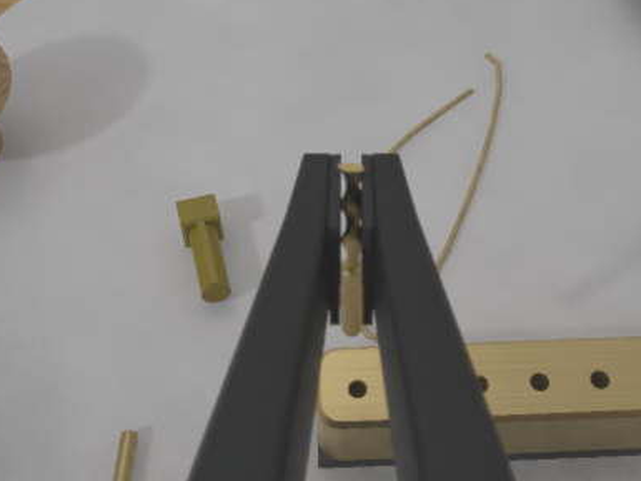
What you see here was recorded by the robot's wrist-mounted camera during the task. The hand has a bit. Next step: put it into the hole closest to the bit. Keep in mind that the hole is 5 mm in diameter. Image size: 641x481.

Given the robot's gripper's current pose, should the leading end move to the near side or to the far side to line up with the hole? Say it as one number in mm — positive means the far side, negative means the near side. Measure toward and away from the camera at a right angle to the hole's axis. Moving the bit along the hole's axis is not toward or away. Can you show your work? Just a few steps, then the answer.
Leading end at x=351, y=328, hole at x=357, y=389
Gap along the axis ≈ 29.9 mm
Pushed straight in, it lands at x=351, y=380
Its miss has a component of 8.7 px to the far side
Scale that way ≈ 3.78 px/mm
Offset = 8.7 / 3.78 = 2.3 mm
Final answer: -2.3
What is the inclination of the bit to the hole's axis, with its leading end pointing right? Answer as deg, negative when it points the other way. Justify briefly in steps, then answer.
Leading end at x=351, y=328
50 mm back along its center line: x=351, y=194
If it were straight, that would be at x=351, y=209
The difference has a component of 0.9 px left
At about 5.4 px/mm, that's 0.9 / 5.4 = 0.2 mm
Its back end leans asin(0.2 / 50) = 0° that way
Final answer: 0
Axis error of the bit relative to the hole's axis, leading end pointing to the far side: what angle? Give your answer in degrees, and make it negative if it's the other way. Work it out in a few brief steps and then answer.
Leading end at x=351, y=328
50 mm back along its center line: x=351, y=194
If it were straight, that would be at x=351, y=209
The difference has a component of 15.2 px to the far side
At about 4.52 px/mm, that's 15.2 / 4.52 = 3.4 mm
Its back end leans asin(3.4 / 50) = 4° that way, so its leading end points to the near side
Final answer: -4
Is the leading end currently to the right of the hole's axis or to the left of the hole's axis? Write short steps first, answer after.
Leading end at x=351, y=328, hole at x=357, y=389
Gap along the axis ≈ 29.9 mm
Pushed straight in, it lands at x=351, y=380
Its miss has a component of 6.0 px left
Scale that way ≈ 3.96 px/mm
Offset = 6.0 / 3.96 = 1.5 mm
Final answer: left
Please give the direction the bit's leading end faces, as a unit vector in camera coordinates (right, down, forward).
[0.00, 0.65, 0.76]
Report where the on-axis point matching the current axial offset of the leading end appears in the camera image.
x=358, y=338
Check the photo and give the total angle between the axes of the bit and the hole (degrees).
4°
